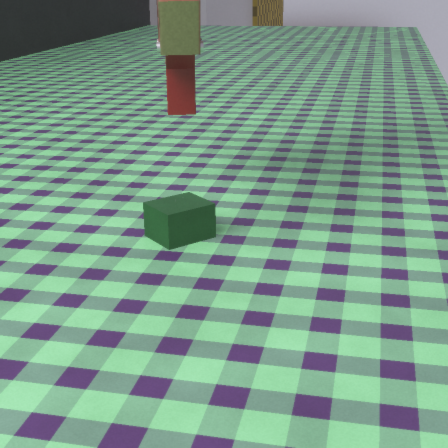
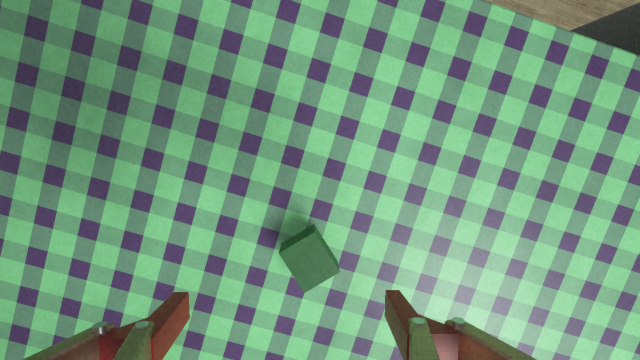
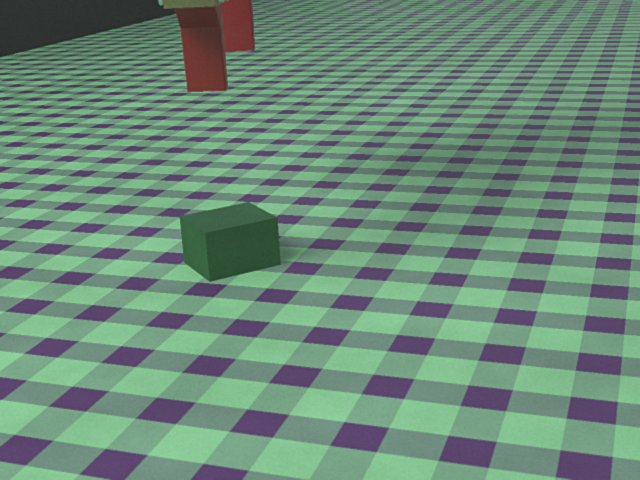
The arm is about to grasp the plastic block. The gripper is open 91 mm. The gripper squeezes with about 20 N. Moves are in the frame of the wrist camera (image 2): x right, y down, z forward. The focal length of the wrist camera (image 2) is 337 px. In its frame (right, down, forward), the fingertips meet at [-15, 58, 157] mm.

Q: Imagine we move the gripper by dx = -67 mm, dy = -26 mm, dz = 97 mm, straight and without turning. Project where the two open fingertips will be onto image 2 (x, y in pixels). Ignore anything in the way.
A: [149, 222] and [271, 222]

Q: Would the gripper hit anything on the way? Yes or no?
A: Yes
